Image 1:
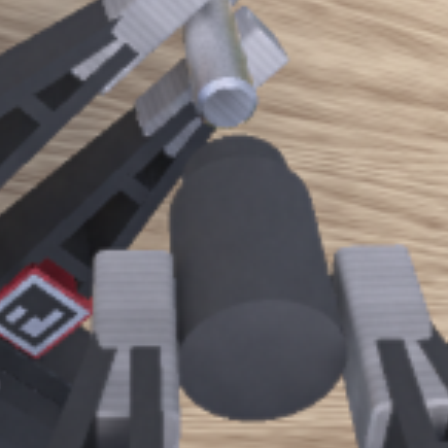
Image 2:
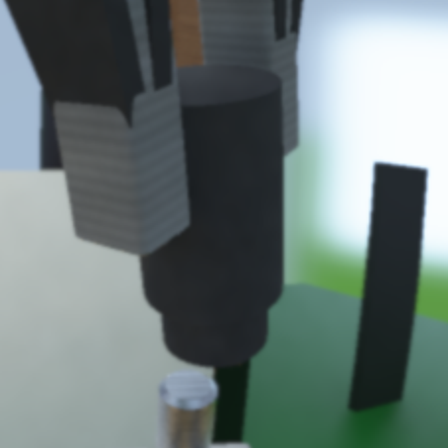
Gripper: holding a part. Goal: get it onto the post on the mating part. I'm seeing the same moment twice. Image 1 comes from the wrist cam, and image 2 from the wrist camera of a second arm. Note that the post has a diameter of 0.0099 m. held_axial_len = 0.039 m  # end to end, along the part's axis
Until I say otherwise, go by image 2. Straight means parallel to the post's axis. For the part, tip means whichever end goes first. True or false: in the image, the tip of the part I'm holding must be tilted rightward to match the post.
False
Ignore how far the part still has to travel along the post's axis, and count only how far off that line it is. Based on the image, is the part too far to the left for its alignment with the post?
No
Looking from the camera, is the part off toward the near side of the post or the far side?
Near side
